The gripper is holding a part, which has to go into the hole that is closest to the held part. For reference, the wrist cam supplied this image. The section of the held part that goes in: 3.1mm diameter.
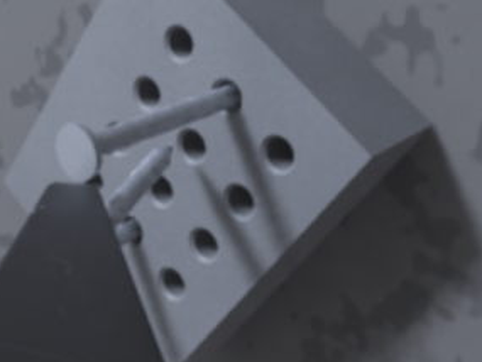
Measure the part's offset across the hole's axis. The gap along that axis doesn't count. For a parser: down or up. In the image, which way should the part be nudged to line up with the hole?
down
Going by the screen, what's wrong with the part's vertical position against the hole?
It's high
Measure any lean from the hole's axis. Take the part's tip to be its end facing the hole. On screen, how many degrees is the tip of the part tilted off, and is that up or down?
13°, up
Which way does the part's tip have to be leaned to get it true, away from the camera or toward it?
Toward
